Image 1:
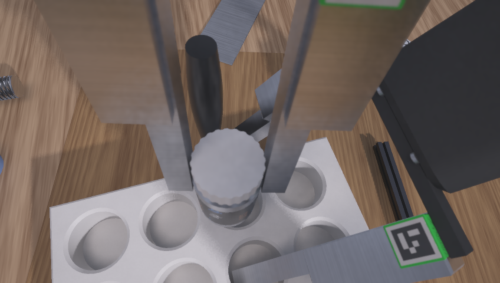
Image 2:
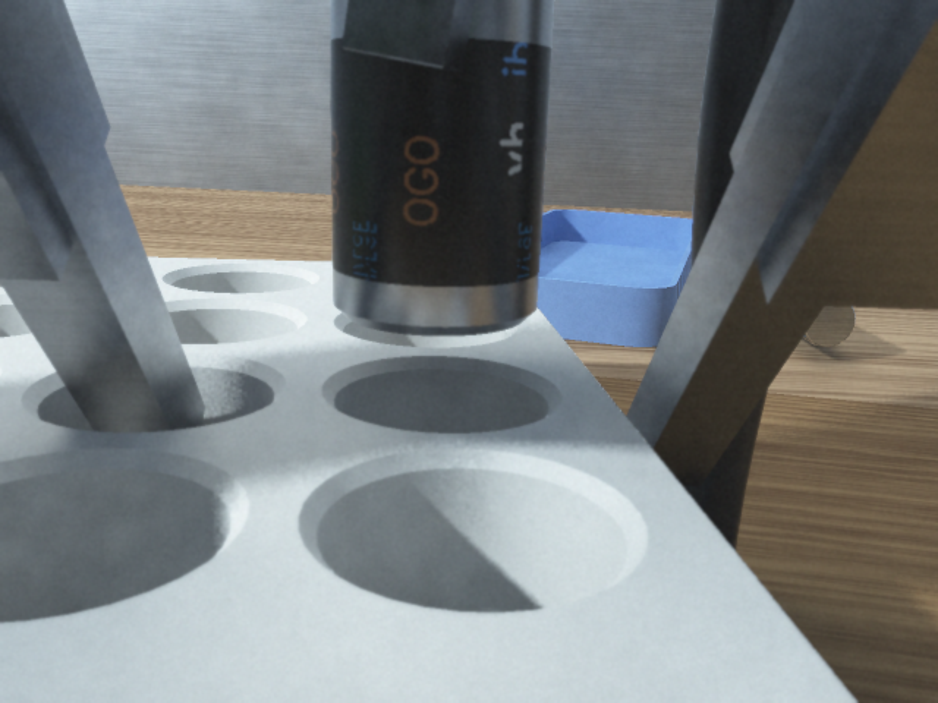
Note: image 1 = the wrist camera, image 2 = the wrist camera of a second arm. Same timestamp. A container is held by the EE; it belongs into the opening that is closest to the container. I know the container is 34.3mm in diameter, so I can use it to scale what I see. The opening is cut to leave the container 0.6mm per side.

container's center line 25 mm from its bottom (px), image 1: [227, 188]
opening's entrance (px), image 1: [236, 200]
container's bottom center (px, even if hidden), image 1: [227, 199]
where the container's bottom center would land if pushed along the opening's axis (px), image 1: [227, 204]
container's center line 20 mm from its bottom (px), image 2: [438, 194]
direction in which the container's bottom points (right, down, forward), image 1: [-0.06, 0.42, 0.91]

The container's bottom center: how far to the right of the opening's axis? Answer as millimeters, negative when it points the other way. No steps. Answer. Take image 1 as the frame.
-6.3

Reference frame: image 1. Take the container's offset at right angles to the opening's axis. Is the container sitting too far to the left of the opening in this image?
Yes
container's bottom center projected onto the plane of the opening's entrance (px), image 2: [433, 376]
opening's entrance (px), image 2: [442, 389]

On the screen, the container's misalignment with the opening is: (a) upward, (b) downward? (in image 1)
(b) downward

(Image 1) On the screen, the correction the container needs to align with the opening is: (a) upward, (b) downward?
(a) upward
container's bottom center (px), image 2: [435, 313]
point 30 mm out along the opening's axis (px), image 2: [449, 207]
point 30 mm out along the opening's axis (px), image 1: [238, 186]

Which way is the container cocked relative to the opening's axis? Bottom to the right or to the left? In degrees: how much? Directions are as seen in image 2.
1° right
